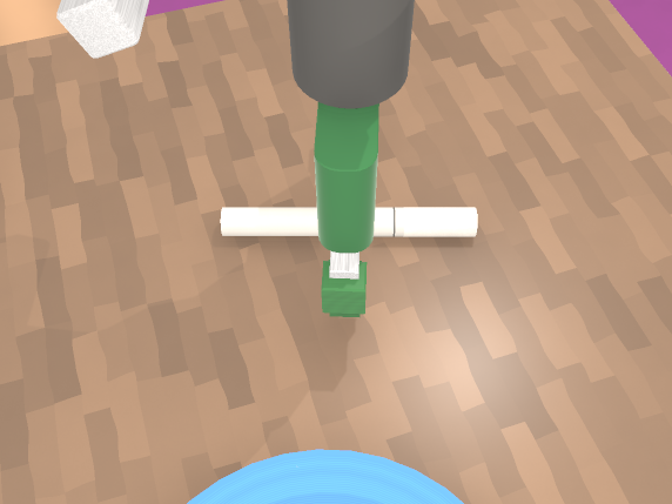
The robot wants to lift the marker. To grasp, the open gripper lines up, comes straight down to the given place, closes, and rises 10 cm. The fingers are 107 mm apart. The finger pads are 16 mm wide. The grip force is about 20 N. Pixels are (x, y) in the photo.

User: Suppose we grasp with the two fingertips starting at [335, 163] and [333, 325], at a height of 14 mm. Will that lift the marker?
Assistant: No
